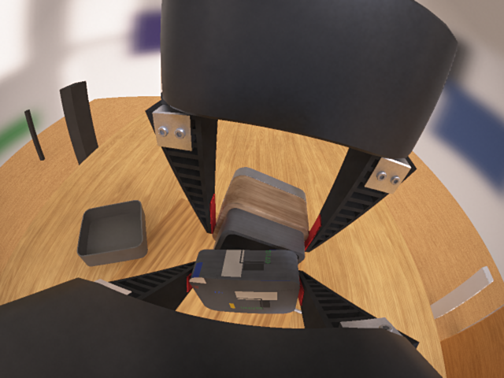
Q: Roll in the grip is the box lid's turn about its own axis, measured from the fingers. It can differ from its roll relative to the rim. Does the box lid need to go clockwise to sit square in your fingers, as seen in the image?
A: Yes
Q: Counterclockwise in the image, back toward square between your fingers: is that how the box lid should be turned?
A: No
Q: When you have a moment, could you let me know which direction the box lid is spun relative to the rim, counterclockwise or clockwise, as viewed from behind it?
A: Counterclockwise
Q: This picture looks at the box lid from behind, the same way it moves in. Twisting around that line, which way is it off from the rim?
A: Counterclockwise.
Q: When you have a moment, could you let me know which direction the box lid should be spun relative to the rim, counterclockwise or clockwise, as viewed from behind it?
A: Clockwise
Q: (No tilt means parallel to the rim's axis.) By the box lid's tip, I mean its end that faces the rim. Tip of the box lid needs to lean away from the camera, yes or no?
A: No
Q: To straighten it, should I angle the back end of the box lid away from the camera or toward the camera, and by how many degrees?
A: Away from the camera, 5 degrees
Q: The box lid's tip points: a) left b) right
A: a
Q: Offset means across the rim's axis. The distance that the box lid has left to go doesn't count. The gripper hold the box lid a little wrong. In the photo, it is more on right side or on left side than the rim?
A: Left side
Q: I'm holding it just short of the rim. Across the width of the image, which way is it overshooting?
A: To the left.
